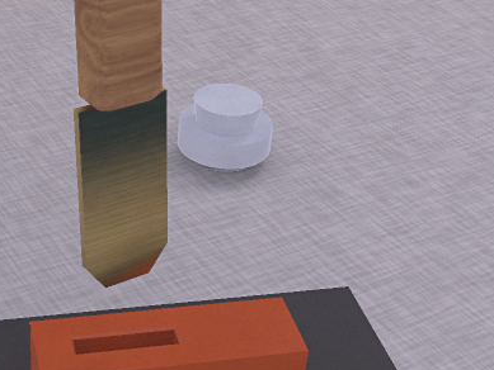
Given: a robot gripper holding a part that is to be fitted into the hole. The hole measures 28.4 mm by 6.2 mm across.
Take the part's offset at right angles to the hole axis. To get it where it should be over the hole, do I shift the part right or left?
right

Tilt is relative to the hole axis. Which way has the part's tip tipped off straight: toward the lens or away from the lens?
Toward the lens, by 3°.

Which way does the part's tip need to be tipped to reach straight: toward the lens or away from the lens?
Away from the lens, by 3°.

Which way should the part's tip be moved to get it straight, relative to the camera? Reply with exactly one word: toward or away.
away

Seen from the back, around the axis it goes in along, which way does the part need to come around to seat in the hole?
Clockwise

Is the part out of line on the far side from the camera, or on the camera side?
On the far side from the camera, 4.6 mm.

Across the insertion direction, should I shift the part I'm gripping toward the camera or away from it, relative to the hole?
I should shift it toward the camera.

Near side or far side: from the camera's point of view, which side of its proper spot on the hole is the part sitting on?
Far side

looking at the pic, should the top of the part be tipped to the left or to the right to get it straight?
right

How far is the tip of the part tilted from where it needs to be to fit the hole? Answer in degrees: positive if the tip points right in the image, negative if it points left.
+4°
